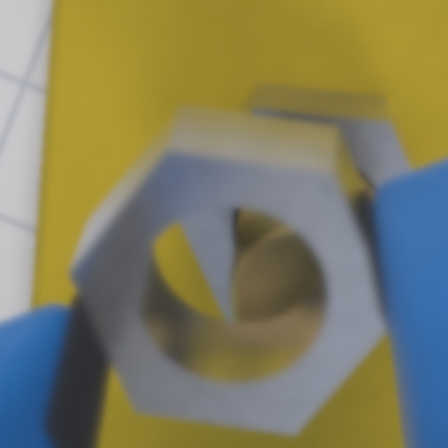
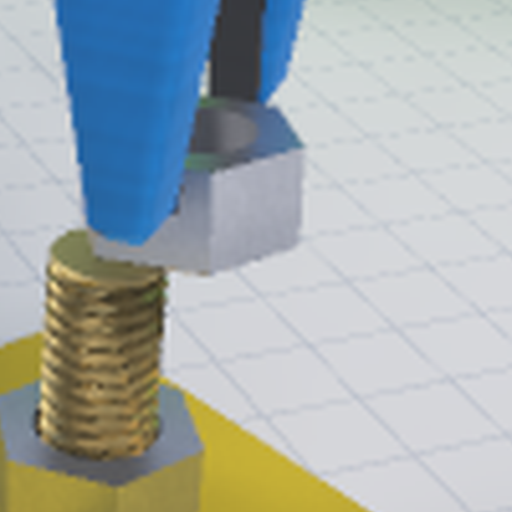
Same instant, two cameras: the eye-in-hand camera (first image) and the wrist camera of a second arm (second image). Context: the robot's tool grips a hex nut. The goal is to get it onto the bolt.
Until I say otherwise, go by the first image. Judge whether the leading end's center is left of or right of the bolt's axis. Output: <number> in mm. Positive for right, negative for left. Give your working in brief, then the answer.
Leading end at (242, 240), bolt at (308, 301)
Gap along the axis ≈ 2.4 mm
Pushed straight on, it lands at (243, 229)
Its miss has a component of 69.2 px left
Scale that way ≈ 16.39 px/mm
Offset = 69.2 / 16.39 = 4.2 mm
Answer: -4.2
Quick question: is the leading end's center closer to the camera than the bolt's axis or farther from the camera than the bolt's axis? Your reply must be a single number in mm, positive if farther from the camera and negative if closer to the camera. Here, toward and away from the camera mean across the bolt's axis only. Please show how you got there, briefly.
The first image: leading end at (242, 240), bolt at (308, 301)
The second image: leading end at (186, 230), bolt at (108, 251)
Let g be the gap along the axis, d the offset away from the first image's camera, and s the offset to the right in the first image
s ≈ -4.2 mm
In the first image it looks -3.5 mm out along the axis: 0.31 g + 0.95 d + 0.05 s = -3.5
In the second image it looks 2.0 mm out along the axis: 0.88 g + 0.34 d - 0.33 s = 2.0
Solving: g = 2.3 mm, d = -4.2 mm
Answer: -4.2
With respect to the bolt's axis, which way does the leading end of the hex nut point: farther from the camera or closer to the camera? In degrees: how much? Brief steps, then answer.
If it were straight, the hex nut would be seen about 17° from end-on
It's seen about 22° from end-on
Its rear end leans 22 - 17 = 5° farther from the camera, so its leading end points closer to the camera
Answer: 5 degrees closer
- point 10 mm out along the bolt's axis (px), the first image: (307, 356)
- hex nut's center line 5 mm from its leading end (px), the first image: (236, 272)
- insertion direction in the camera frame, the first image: [0.04, -0.28, 0.96]
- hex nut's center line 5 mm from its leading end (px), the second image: (188, 171)
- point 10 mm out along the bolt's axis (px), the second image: (116, 137)
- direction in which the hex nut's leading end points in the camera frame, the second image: [-0.02, 0.93, 0.36]
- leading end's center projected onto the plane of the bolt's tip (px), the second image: (184, 257)
